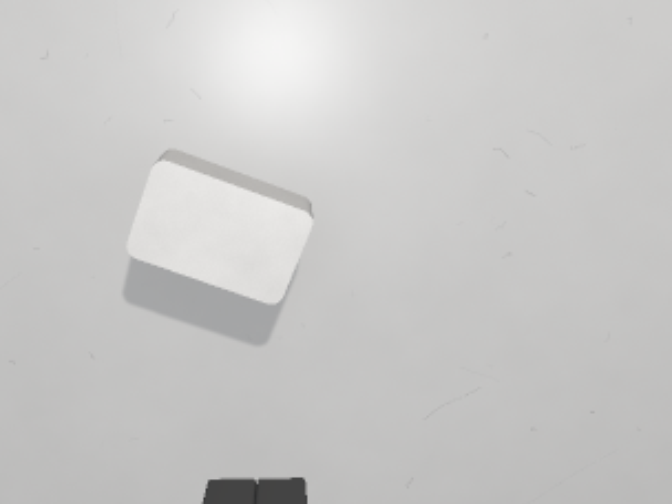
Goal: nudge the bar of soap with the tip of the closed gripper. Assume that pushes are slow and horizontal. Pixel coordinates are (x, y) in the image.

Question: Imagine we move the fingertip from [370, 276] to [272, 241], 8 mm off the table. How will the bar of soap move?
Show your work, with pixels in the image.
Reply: In the image, it goes mostly left.
The center of mass is at [221, 226].
The push's line passes through the center of mass.
Pushing left, through the center of mass, slides it with almost no turn.
Answer: It slides along with almost no turn.
